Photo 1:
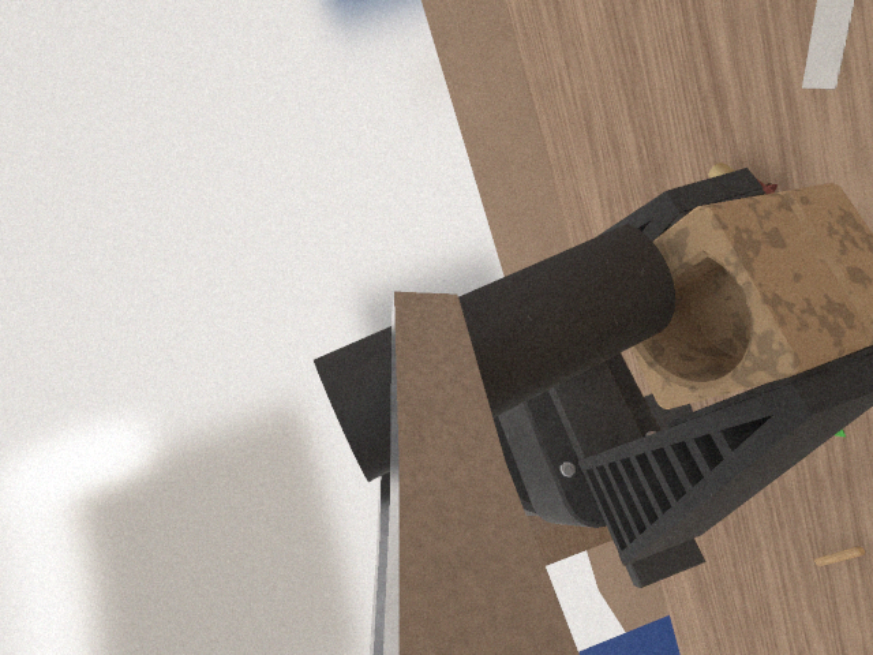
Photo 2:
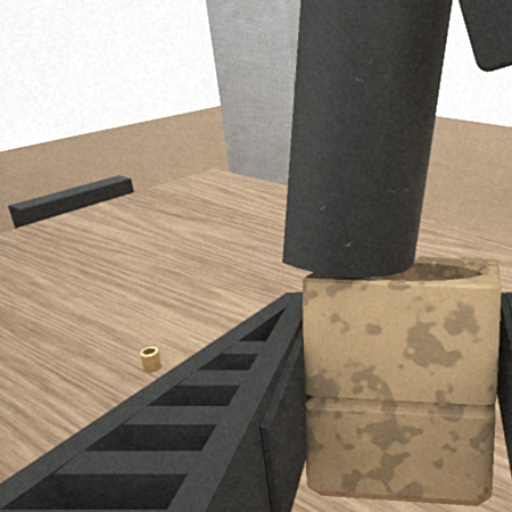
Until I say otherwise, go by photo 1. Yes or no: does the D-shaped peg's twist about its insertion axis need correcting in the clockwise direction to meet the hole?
Yes
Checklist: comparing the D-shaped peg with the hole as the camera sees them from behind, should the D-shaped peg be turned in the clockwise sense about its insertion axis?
Yes
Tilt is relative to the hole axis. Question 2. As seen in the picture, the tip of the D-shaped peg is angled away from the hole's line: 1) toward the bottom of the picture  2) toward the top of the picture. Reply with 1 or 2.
2
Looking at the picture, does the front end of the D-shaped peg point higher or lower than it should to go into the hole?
higher
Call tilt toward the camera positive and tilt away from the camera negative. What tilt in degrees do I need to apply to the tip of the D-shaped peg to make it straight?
-6°
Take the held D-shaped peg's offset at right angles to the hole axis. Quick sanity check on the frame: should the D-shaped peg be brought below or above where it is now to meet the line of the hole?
Below
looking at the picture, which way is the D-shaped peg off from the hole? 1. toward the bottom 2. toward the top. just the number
2
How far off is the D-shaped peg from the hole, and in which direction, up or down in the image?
8.7 mm up
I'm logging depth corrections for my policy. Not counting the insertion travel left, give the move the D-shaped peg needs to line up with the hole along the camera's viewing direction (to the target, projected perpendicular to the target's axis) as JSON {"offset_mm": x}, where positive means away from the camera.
{"offset_mm": -6.5}
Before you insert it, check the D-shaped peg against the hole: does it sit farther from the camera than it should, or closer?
Farther
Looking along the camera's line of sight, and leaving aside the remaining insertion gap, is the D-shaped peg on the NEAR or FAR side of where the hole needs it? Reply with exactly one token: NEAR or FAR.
FAR
